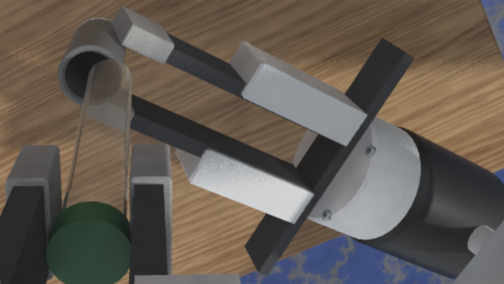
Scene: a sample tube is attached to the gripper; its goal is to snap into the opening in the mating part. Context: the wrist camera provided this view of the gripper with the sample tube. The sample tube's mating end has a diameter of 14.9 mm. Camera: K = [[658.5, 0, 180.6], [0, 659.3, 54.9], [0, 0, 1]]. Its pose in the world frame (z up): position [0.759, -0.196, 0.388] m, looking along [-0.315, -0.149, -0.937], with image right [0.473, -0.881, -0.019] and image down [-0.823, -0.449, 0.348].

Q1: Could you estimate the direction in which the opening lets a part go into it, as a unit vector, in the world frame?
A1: [-0.11, 0.01, -0.99]

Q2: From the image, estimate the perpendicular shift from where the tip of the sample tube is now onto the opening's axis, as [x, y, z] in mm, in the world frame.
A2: [-2.7, 6.5, 0.4]

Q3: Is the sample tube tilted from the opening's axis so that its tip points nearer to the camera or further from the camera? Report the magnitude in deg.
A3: Nearer, 5.7 deg

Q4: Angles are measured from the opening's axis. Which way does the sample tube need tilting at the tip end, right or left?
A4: Right

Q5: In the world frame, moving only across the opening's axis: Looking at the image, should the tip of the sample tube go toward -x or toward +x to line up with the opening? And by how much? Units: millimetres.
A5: -x, 3 mm
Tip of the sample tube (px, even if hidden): (110, 78)
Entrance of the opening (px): (89, 76)
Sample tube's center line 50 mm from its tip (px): (101, 151)
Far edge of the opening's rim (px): (84, 99)
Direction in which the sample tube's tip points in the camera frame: [-0.05, -0.36, 0.93]
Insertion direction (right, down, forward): [-0.05, -0.26, 0.96]
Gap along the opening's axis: 1 mm
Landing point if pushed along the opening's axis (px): (110, 77)
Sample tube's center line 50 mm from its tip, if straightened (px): (99, 133)
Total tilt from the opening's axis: 6.1 deg
